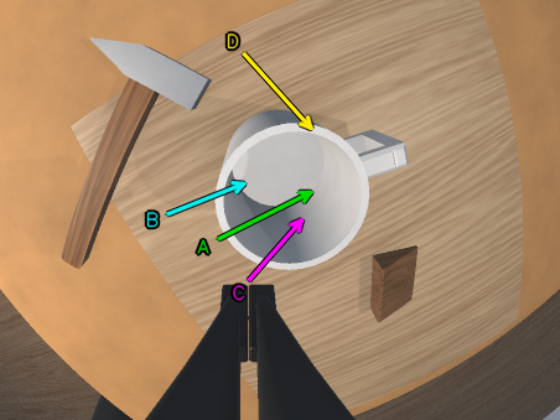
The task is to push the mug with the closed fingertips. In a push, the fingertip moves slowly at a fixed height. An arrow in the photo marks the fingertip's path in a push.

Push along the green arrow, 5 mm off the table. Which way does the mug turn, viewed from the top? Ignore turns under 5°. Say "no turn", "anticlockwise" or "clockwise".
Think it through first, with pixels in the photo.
The push goes from [219, 238] to [310, 192].
In the photo, it goes mostly right.
The center of mass is at [294, 171]. Projected to the push's height, it's at [287, 159].
The push's line passes below the center of mass.
Pushing right, below the center of mass, turns it counterclockwise.
Answer: anticlockwise
